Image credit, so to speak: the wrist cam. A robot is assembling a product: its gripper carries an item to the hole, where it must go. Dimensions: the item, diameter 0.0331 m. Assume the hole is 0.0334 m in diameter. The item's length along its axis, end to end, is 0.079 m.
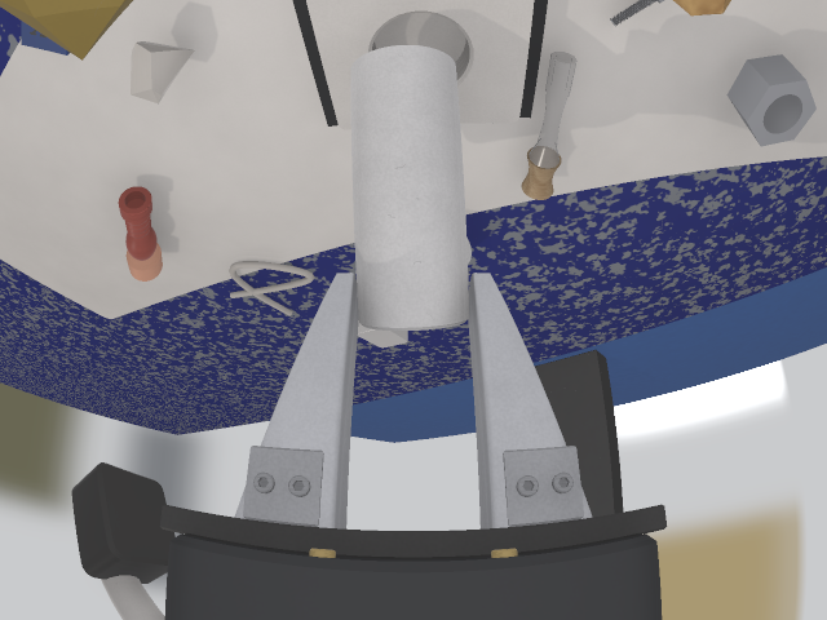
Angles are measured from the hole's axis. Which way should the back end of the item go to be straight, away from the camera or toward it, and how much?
Toward the camera, 33 degrees.

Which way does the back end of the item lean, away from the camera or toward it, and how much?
Away from the camera, 33 degrees.

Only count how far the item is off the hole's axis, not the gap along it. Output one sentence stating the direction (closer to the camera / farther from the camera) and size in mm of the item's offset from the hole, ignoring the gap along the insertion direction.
The item is 1 mm closer to the camera.

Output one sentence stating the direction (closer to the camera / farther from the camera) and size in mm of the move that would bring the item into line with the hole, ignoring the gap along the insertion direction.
Move it 1 mm farther from the camera.

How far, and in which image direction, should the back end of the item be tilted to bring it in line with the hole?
3° to the left

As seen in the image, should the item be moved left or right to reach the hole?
Right
